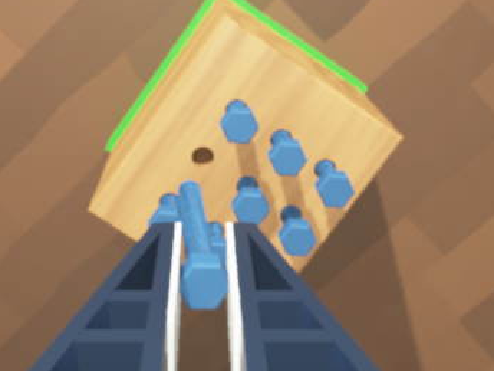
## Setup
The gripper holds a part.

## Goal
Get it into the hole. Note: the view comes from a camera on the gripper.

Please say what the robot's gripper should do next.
Swing the part's back end 5° to the left, pivoting on its tip. Move the part 2.9 mm to the right and 2.0 mm away from the viewer. Then guide it straight in.
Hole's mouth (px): [202, 157]
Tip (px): [189, 190]
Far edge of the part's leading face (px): [188, 201]
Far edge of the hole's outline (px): [202, 168]
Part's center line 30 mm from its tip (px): [201, 265]
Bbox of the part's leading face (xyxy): [177, 179, 200, 201]
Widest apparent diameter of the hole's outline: 23 px
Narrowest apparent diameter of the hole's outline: 21 px
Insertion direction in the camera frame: [0.00, -0.16, 0.99]
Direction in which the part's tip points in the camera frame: [-0.09, -0.17, 0.98]
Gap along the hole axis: 25.1 mm
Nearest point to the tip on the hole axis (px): [202, 199]
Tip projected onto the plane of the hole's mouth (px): [191, 149]
